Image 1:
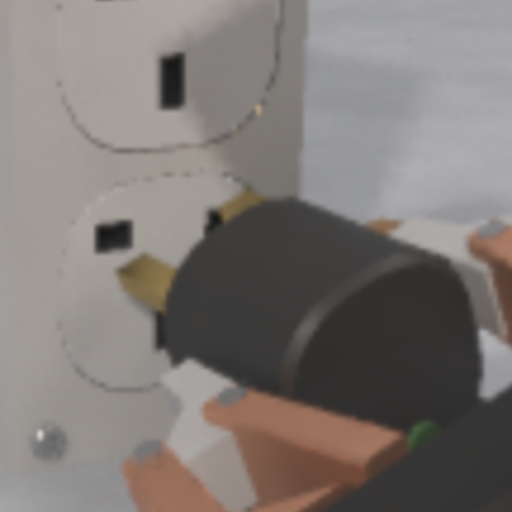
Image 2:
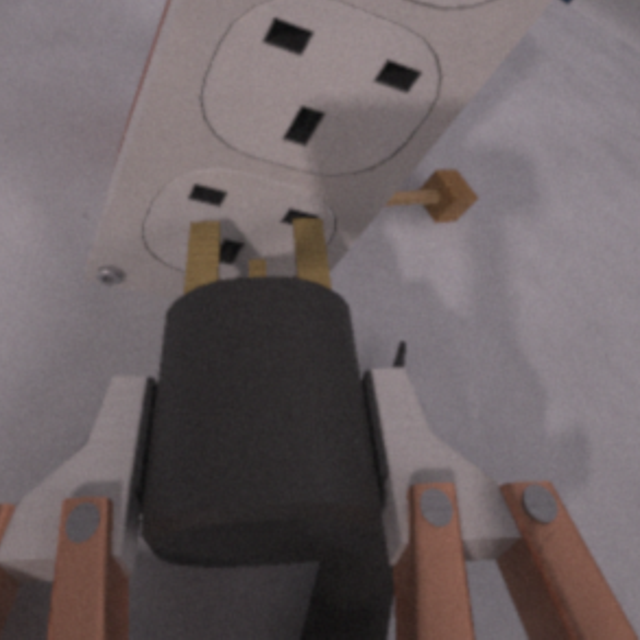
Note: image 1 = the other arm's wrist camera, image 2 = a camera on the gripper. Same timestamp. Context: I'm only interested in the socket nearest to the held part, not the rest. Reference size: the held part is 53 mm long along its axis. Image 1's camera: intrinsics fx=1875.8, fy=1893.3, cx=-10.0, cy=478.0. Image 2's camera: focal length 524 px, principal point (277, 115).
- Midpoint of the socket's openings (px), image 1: (168, 282)
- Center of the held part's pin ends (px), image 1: (199, 284)
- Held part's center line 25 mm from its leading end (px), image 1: (282, 327)
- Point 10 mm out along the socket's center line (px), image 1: (198, 296)
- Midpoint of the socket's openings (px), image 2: (239, 233)
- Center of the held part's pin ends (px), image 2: (257, 248)
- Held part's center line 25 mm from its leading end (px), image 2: (259, 359)
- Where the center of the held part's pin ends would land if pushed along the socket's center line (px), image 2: (256, 237)
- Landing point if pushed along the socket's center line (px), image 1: (189, 280)

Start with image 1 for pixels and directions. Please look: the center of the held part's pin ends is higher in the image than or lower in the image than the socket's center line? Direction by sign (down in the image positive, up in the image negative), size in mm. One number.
-2

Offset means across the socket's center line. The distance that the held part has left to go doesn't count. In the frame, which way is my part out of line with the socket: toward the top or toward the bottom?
top

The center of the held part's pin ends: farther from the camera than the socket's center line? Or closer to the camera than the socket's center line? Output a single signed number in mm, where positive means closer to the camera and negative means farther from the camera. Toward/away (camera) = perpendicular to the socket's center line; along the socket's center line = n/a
-4

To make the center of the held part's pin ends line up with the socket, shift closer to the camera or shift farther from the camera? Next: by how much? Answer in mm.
4 mm closer

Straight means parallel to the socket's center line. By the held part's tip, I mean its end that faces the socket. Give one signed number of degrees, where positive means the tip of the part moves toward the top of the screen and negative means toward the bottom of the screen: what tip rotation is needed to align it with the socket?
-2.2

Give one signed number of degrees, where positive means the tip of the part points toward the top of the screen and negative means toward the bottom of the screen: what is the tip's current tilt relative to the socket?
2.2

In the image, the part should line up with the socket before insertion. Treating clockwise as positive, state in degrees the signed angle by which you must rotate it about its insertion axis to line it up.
+22.8°

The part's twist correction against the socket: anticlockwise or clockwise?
The twist correction is clockwise.

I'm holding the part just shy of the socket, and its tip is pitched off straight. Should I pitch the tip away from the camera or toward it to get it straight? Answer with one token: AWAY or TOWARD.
AWAY

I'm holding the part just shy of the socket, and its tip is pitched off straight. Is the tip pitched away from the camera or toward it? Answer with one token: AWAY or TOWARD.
TOWARD
